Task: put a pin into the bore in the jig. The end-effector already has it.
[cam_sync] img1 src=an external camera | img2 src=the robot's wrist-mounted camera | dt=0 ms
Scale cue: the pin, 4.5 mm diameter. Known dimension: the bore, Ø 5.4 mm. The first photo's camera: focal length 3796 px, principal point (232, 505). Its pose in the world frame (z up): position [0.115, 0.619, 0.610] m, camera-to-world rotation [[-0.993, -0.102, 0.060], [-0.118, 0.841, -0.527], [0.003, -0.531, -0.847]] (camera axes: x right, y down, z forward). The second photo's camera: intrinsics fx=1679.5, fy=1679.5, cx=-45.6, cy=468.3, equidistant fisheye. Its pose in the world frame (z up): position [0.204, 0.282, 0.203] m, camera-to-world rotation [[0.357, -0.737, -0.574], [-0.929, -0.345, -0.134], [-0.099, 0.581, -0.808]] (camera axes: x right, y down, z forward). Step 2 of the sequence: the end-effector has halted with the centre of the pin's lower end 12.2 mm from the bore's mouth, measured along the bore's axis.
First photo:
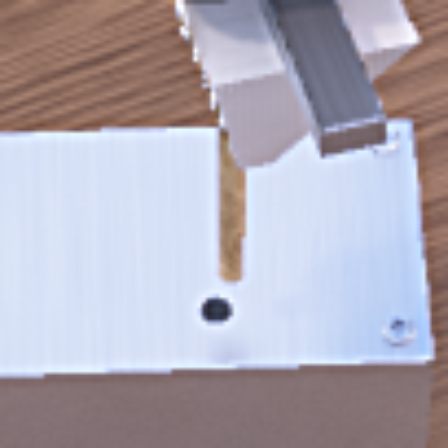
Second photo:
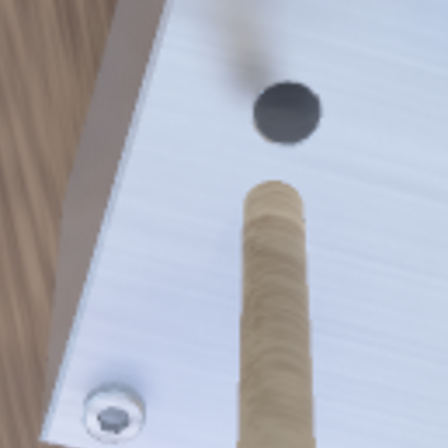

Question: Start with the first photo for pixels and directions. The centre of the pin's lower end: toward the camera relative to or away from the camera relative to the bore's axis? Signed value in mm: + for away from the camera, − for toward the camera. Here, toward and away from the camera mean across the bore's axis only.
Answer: -1

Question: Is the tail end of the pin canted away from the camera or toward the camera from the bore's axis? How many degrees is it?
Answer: toward, 3.4°
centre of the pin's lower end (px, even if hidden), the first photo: (231, 273)
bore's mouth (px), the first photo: (216, 309)
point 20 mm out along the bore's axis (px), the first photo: (215, 240)
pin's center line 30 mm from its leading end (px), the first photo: (231, 173)
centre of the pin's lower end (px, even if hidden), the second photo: (273, 205)
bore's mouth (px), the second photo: (287, 114)
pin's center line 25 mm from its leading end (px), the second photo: (275, 382)
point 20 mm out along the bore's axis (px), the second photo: (308, 230)
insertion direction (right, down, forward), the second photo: [0.10, -0.58, 0.81]
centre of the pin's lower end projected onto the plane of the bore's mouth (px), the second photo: (263, 137)
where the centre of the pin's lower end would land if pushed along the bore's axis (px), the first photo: (230, 315)

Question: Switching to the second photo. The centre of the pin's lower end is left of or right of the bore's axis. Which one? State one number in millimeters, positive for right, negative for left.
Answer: -2

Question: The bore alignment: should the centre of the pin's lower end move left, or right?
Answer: right

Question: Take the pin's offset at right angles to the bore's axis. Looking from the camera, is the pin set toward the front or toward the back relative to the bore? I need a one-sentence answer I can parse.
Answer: It is set toward the back.

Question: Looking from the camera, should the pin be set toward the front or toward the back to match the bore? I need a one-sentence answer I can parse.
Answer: It should be set toward the front.
